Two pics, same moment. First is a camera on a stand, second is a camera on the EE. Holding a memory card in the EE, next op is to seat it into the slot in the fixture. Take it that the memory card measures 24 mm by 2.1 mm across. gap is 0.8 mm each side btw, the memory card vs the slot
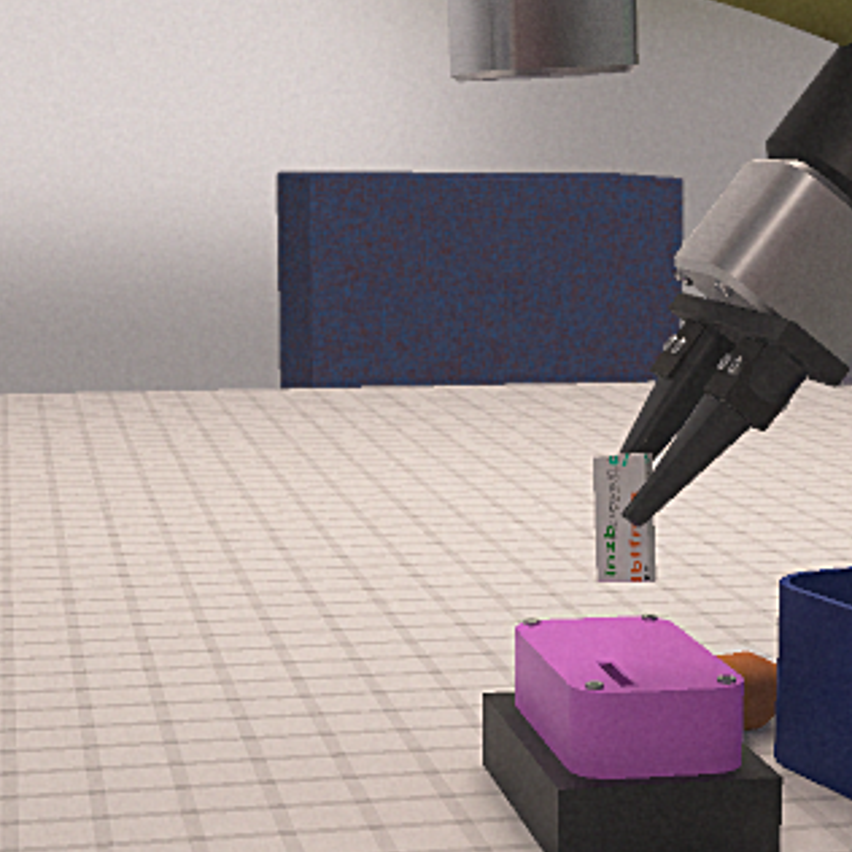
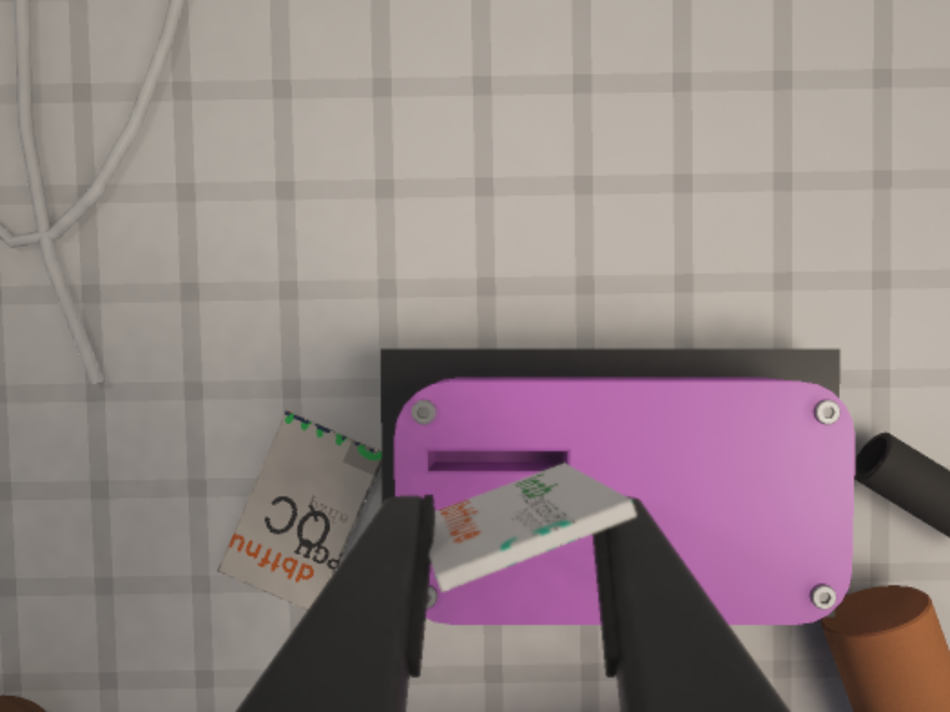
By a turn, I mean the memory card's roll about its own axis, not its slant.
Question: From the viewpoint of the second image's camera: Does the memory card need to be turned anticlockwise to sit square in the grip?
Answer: No
